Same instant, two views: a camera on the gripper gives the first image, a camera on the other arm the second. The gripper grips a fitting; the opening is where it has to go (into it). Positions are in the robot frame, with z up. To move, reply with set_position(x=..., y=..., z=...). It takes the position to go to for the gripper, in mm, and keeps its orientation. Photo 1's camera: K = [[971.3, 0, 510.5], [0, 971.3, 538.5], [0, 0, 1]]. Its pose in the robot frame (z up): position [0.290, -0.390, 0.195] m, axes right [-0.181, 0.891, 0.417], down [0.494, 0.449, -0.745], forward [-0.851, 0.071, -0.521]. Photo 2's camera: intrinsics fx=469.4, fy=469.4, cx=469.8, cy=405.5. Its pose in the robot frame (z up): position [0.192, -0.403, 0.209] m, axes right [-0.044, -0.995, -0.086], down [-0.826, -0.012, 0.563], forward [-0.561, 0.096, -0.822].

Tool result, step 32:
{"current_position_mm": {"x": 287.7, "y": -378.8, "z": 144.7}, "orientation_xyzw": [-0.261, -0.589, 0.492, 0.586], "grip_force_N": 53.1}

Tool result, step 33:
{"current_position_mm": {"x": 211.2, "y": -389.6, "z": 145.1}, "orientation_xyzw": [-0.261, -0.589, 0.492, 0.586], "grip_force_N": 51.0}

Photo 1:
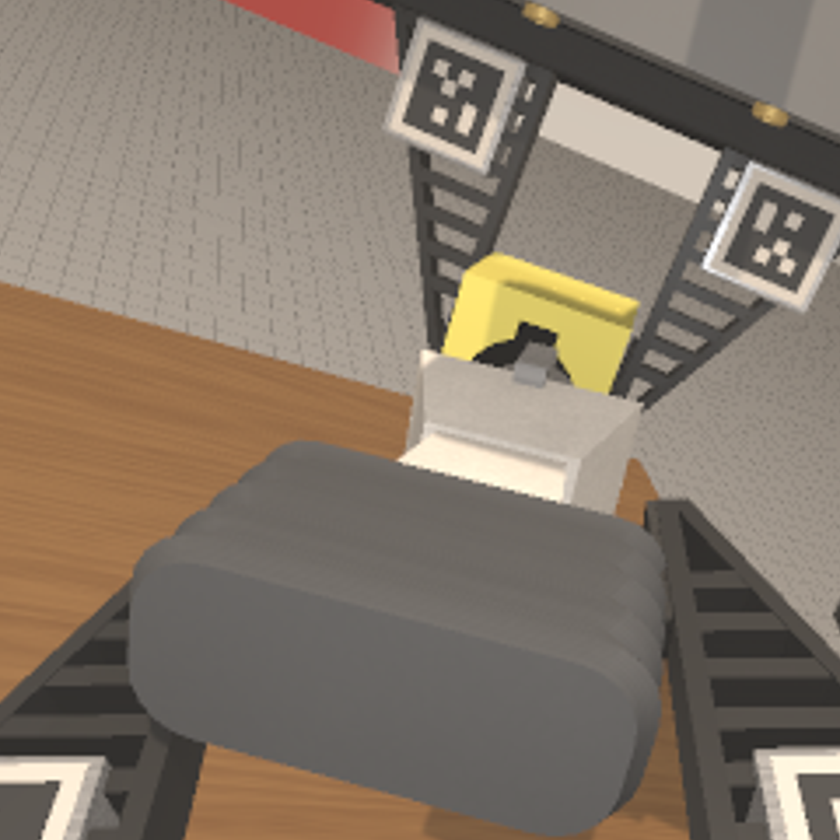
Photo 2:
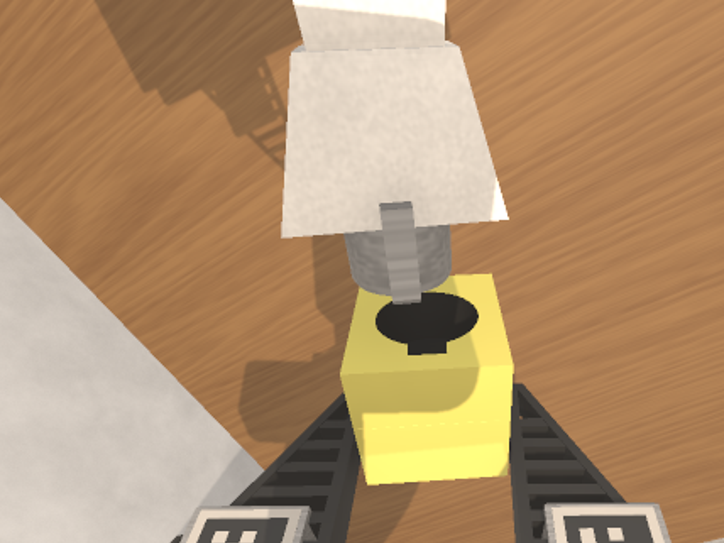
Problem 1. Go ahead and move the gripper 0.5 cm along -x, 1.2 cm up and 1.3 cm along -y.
set_position(x=206.2, y=-402.6, z=157.1)

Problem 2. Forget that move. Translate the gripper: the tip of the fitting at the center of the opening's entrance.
set_position(x=203.2, y=-392.2, z=142.8)
